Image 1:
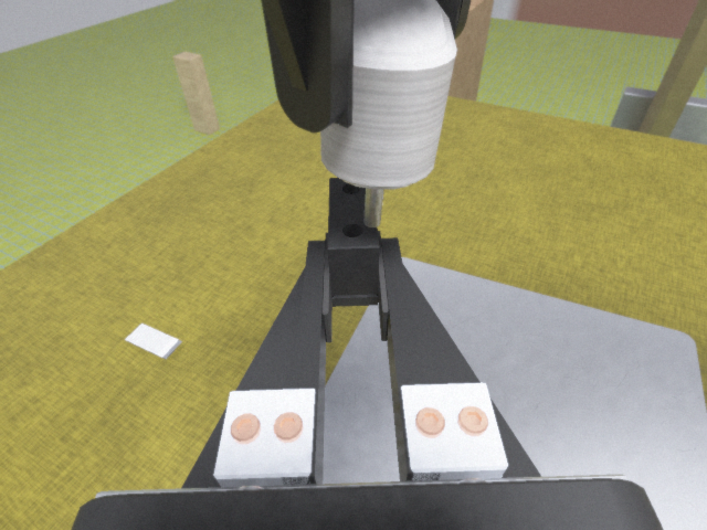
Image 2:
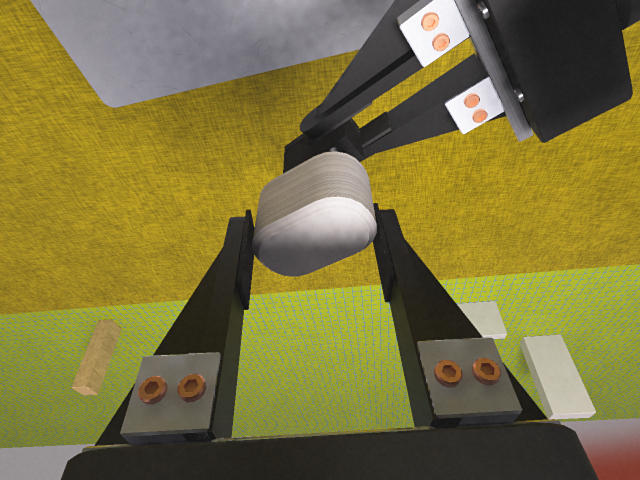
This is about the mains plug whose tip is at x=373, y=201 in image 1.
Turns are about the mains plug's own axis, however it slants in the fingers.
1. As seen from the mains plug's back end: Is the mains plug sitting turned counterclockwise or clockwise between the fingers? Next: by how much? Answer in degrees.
counterclockwise, 31 degrees
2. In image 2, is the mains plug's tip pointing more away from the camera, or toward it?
away
